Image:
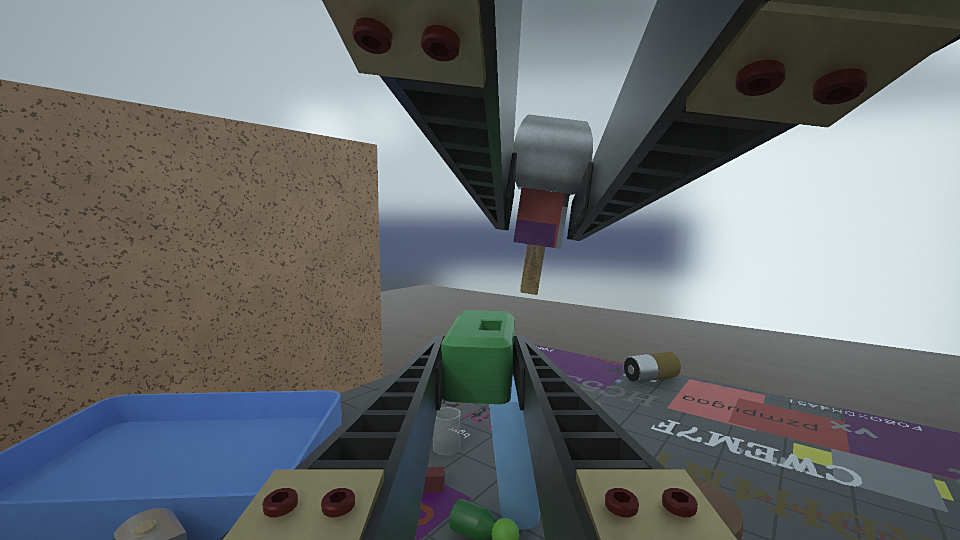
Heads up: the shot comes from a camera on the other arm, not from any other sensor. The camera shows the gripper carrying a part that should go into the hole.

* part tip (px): (528,290)
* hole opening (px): (490,324)
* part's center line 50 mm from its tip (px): (552,143)
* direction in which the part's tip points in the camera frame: [-0.14, 0.98, 0.16]
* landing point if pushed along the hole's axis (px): (528,323)
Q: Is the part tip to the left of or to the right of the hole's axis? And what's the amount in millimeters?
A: right, 13.0 mm
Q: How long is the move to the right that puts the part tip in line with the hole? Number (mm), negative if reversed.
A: -13.0
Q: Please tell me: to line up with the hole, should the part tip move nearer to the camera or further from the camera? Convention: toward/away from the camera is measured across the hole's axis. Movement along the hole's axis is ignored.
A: nearer
